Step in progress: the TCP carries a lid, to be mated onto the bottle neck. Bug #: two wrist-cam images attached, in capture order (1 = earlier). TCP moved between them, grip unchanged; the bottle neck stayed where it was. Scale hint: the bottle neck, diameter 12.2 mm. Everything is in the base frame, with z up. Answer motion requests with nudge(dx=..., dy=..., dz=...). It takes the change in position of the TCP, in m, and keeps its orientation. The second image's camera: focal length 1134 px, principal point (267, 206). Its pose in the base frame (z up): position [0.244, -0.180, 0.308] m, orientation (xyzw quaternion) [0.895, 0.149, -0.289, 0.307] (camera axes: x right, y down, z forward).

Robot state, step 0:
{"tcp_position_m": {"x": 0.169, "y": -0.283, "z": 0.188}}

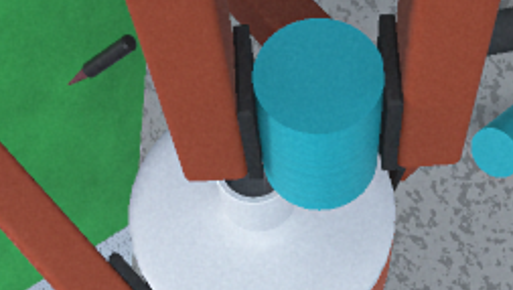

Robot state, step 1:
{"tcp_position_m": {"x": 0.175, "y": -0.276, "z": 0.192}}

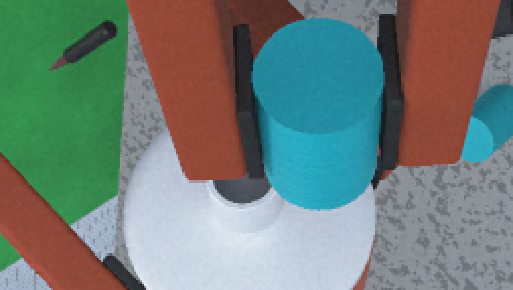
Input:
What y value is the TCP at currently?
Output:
-0.276 m

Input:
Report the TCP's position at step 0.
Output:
{"x": 0.169, "y": -0.283, "z": 0.188}
